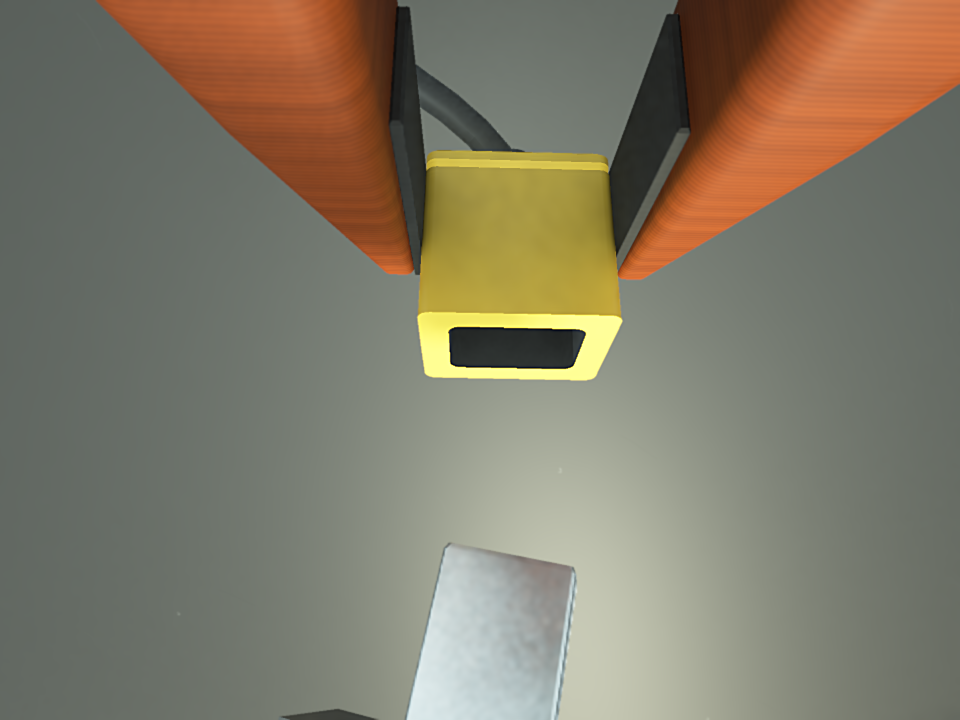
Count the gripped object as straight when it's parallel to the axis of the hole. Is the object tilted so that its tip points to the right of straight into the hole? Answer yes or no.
yes
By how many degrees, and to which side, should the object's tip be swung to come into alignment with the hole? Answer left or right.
11 degrees, left
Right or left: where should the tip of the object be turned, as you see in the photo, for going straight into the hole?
left
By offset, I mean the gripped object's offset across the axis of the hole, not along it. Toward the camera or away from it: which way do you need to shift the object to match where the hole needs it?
Toward
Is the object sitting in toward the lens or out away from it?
out
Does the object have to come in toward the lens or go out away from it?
in
